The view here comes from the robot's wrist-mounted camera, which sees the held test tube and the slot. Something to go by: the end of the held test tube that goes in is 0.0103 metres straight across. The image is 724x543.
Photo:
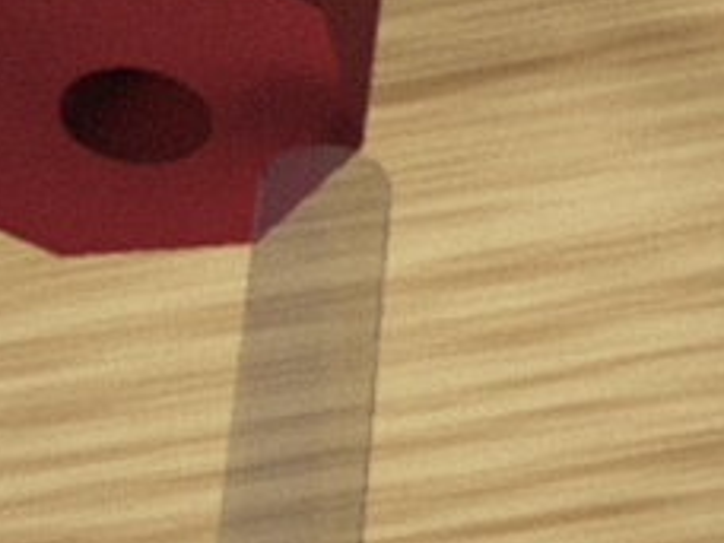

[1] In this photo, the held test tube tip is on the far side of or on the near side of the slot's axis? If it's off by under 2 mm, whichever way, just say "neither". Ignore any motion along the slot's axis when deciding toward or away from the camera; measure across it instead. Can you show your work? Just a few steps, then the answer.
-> Tip at (326, 177), slot at (135, 116)
Gap along the axis ≈ 7.1 mm
Pushed straight in, it lands at (336, 108)
Its miss has a component of 37.0 px to the near side
Scale that way ≈ 8.01 px/mm
Offset = 37.0 / 8.01 = 4.6 mm
=> Near side

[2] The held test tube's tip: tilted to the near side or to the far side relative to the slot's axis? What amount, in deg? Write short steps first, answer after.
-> Tip at (326, 177)
20 mm back along its center line: (304, 403)
If it were straight, that would be at (298, 388)
The difference has a component of 15.5 px to the far side
At about 7.8 px/mm, that's 15.5 / 7.8 = 2.0 mm
Its back end leans asin(2.0 / 20) = 6° that way, so its tip points to the near side
=> 6 deg to the near side
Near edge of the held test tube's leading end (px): (334, 145)
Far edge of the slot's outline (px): (130, 163)
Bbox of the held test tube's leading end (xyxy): [267, 145, 386, 209]
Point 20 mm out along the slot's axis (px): (95, 319)
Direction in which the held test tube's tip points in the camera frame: [-0.04, -0.79, 0.61]
